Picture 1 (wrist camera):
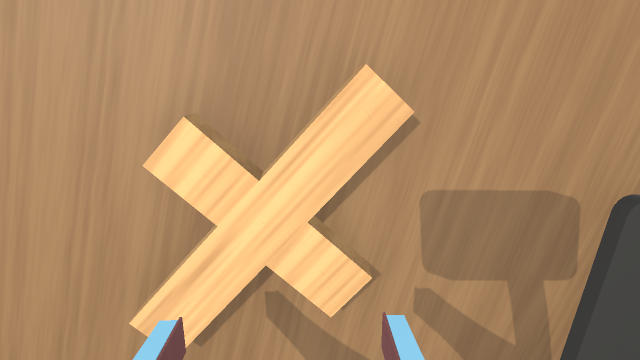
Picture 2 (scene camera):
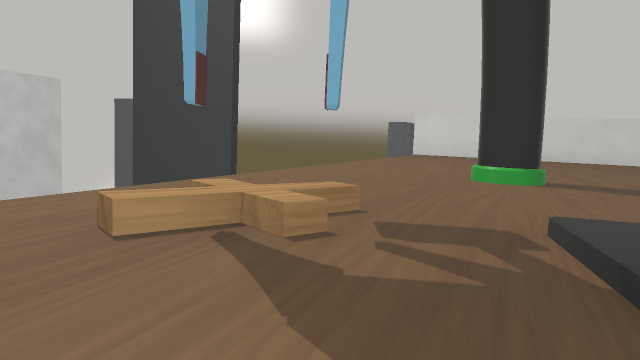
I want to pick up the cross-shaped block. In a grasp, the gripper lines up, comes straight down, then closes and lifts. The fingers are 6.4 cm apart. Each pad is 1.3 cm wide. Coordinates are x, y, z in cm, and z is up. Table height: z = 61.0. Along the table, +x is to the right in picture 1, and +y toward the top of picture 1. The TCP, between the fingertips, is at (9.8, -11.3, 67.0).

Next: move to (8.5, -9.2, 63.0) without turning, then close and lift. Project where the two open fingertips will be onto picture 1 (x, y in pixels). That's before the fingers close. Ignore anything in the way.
(178, 228) and (335, 225)

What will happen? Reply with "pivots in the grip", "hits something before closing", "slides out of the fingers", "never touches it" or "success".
never touches it
